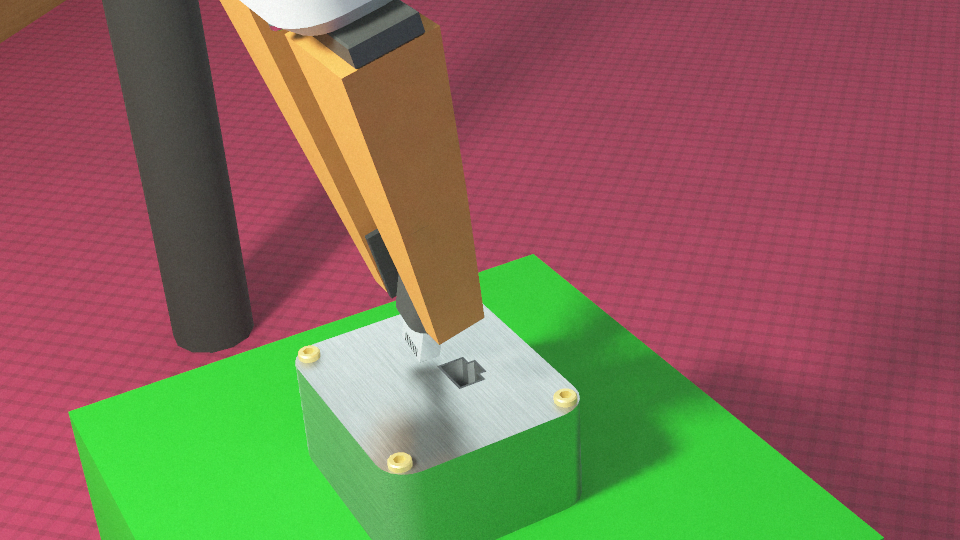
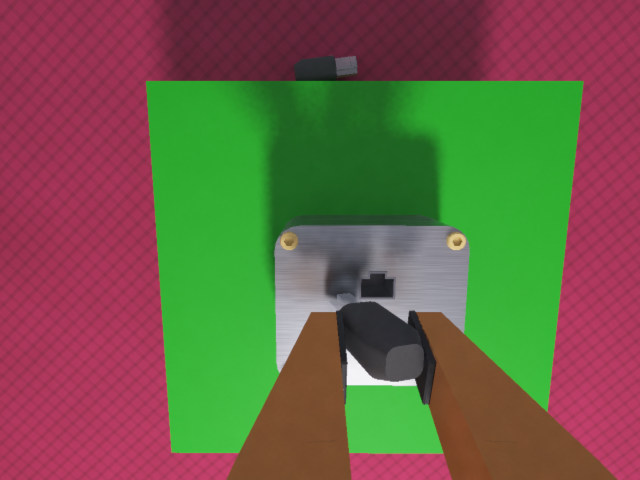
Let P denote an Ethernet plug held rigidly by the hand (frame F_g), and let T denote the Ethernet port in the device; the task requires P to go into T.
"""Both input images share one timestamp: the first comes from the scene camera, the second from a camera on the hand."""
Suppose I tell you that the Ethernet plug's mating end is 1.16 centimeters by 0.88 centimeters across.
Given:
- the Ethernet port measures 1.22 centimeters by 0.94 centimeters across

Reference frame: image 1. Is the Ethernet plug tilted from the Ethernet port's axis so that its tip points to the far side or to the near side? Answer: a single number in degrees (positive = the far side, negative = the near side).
15
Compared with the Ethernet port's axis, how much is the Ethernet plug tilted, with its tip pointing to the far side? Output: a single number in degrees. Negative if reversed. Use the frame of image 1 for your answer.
15
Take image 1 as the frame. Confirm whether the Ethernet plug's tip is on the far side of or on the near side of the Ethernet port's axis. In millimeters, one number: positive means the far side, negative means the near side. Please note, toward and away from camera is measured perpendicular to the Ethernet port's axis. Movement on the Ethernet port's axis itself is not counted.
9
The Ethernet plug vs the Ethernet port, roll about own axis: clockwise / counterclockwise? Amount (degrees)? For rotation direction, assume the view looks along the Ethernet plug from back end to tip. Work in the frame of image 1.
0°
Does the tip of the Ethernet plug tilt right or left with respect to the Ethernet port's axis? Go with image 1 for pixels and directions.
left
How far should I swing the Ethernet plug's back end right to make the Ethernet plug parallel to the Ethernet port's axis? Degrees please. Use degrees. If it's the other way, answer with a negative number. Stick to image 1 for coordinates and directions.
-8
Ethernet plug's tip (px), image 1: x=420, y=346
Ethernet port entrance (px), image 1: x=461, y=372
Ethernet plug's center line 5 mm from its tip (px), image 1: x=421, y=334
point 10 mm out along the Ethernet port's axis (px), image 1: x=459, y=344
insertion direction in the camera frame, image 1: [0.05, 0.85, 0.52]
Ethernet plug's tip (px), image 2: x=342, y=308
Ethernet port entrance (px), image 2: x=377, y=288
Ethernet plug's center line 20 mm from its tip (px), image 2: x=365, y=328
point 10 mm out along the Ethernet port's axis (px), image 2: x=381, y=296
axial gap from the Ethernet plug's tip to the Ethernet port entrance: 4 mm
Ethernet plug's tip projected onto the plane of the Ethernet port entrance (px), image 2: x=342, y=303
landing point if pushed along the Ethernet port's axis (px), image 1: x=421, y=358
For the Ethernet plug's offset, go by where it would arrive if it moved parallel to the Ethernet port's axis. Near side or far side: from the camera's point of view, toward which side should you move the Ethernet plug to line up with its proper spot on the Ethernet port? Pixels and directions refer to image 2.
Near side
